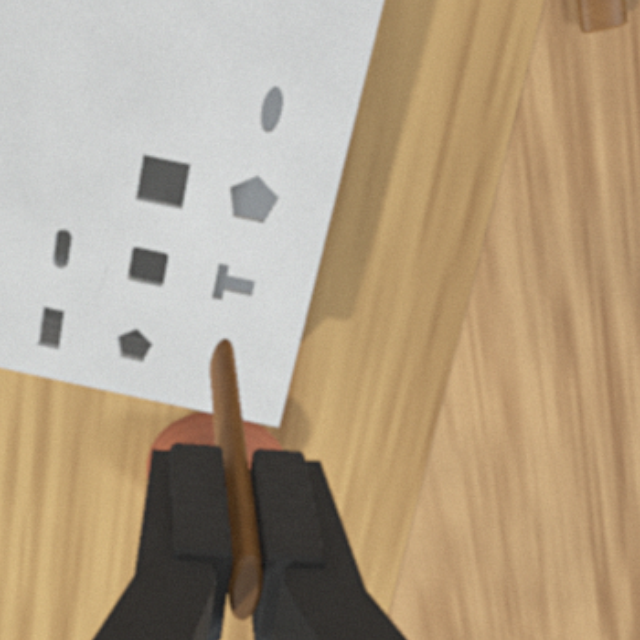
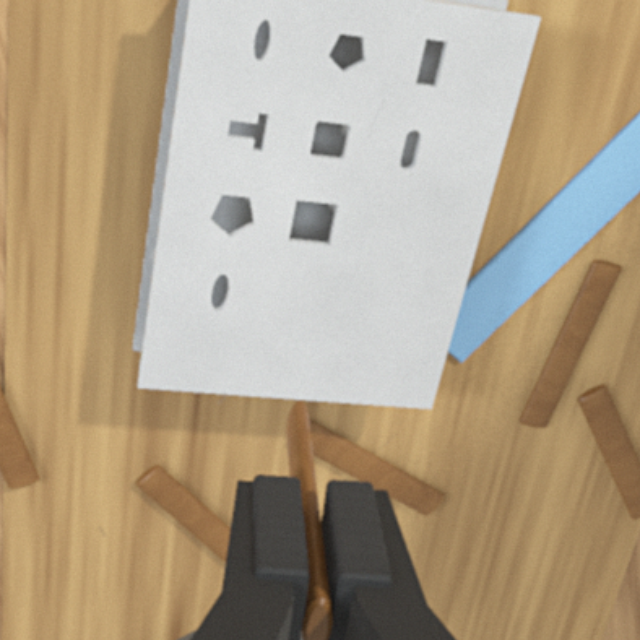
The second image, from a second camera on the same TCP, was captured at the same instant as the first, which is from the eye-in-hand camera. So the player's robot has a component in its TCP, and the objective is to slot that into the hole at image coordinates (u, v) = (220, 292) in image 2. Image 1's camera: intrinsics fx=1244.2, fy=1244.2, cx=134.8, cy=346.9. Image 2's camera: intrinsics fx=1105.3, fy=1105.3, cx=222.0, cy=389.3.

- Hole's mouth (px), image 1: [271, 109]
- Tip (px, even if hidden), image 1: [222, 364]
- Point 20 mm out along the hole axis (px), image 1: [265, 138]
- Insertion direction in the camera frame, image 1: [0.15, -0.45, 0.88]
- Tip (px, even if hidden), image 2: [297, 423]
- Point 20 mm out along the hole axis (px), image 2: [231, 328]
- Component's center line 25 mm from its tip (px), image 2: [305, 505]
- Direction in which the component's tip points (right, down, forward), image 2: [0.01, -0.47, 0.88]
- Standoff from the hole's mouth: 88 mm
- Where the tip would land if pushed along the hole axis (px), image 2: [227, 237]
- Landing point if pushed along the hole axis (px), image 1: [259, 175]
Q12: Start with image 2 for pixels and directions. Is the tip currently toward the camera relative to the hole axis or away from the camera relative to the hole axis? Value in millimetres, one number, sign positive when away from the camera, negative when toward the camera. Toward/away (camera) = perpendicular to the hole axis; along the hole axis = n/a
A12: -13
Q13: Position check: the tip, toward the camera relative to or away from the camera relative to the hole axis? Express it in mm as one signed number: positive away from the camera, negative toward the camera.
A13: -13
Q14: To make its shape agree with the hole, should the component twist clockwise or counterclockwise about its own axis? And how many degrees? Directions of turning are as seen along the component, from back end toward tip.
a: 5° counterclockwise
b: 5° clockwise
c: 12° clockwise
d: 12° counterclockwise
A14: b
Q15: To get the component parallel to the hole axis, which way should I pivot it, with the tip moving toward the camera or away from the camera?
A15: Toward
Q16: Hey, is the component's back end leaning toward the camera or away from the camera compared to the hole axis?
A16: Toward
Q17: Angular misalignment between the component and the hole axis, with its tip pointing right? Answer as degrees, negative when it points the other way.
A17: 7
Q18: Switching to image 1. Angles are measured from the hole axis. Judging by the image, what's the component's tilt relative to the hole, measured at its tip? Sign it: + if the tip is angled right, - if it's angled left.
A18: -8°
